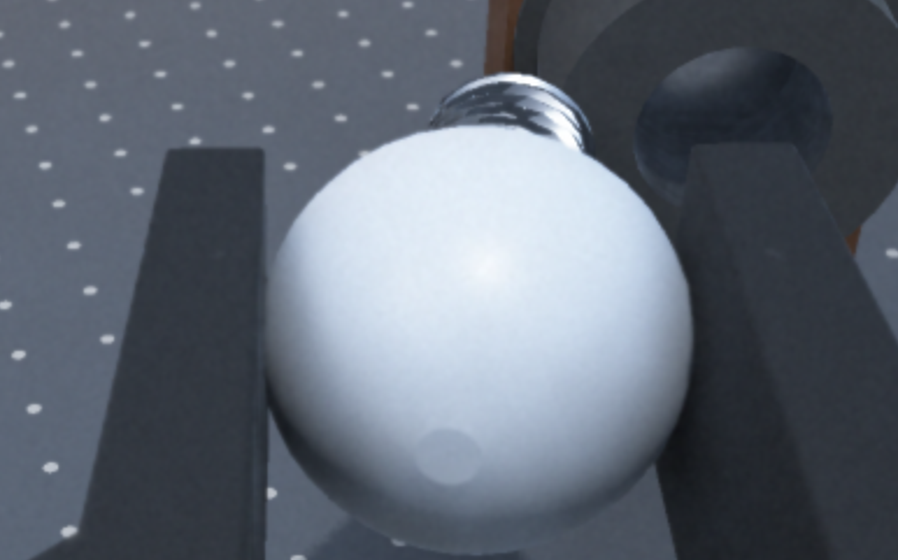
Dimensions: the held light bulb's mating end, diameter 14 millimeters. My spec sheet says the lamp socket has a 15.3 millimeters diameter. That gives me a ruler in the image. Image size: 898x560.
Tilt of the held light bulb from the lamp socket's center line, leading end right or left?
right

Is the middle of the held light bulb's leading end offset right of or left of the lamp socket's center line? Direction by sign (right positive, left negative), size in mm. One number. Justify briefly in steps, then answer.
Leading end at (508, 151), lamp socket at (732, 134)
Gap along the axis ≈ 2.8 mm
Pushed straight in, it lands at (506, 133)
Its miss has a component of 220.1 px left
Scale that way ≈ 12.96 px/mm
Offset = 220.1 / 12.96 = 17.0 mm
Answer: -17.0

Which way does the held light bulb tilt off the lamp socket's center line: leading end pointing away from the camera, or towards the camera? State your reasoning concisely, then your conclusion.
Leading end at (508, 151)
30 mm back along its center line: (472, 335)
If it were straight, that would be at (533, 379)
The difference has a component of 51.1 px towards the camera
At about 12.3 px/mm, that's 51.1 / 12.3 = 4.2 mm
Its back end leans asin(4.2 / 30) = 8° that way, so its leading end points away from the camera
Answer: away
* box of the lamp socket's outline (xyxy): [633, 48, 832, 215]
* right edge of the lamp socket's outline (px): (831, 111)
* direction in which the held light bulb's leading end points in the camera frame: [0.24, -0.51, 0.82]
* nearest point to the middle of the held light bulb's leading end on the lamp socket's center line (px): (737, 151)
